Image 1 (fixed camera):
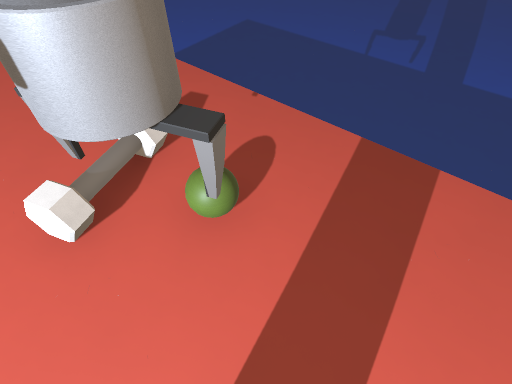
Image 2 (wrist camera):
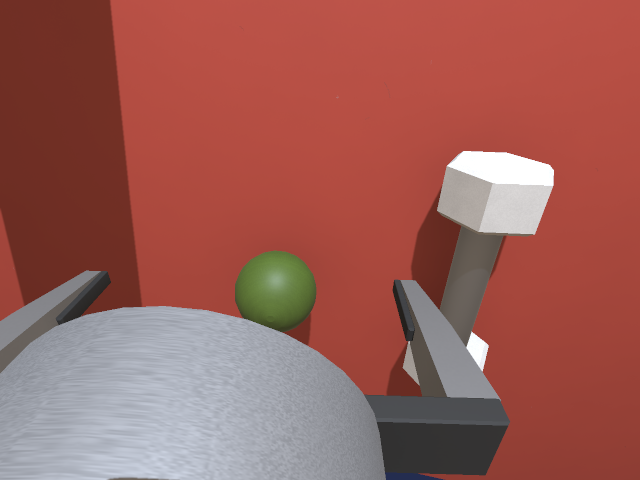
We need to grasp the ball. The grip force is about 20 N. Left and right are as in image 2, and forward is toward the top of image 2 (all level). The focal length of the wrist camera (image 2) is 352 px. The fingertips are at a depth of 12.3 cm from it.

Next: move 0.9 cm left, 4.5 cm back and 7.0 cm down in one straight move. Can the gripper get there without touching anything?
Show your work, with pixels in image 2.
Path of the gripper's tip: (251, 280) to (266, 272)
Height above the table: 11.6 cm to 4.7 cm
Nothing is in the way.
Answer: Yes
